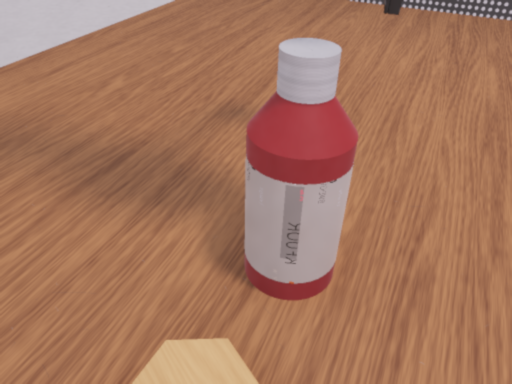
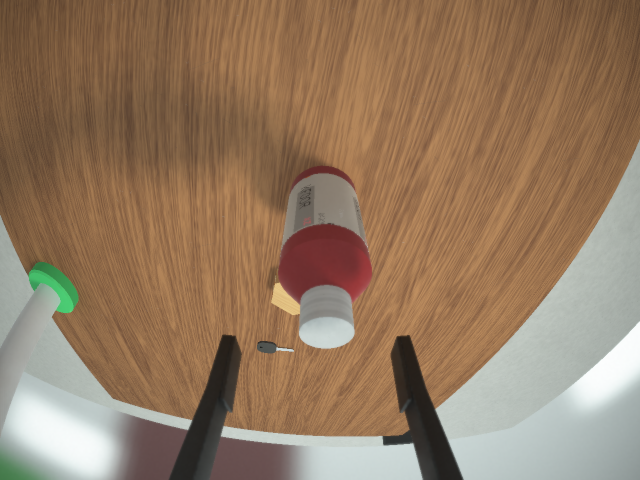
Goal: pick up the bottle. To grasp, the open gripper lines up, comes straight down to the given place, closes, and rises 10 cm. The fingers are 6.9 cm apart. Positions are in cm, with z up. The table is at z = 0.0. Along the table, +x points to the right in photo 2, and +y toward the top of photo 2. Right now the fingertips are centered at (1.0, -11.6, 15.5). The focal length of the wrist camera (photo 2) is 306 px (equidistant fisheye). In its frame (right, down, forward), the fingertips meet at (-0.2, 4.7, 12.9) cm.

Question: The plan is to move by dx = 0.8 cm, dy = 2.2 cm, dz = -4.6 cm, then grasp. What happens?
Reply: The fingers miss it, and close on air.

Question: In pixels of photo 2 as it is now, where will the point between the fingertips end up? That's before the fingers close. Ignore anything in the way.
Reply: (331, 243)
